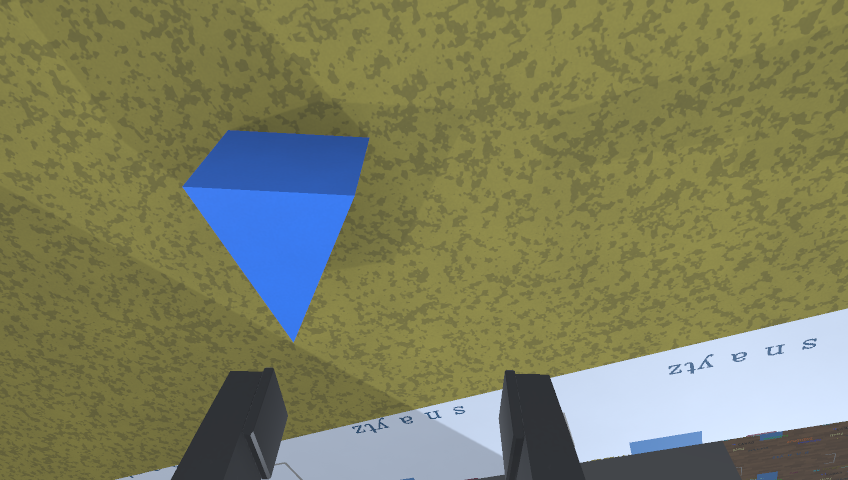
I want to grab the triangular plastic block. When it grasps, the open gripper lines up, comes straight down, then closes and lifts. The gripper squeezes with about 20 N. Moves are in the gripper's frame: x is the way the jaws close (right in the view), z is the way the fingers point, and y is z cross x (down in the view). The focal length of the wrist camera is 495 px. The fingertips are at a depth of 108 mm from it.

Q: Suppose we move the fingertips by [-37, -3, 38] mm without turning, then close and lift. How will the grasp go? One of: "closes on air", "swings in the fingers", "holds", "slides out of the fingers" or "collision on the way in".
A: closes on air

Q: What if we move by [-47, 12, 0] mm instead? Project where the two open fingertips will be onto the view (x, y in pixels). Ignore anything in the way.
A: [95, 421] and [296, 424]

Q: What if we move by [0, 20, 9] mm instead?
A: [305, 409] and [491, 412]
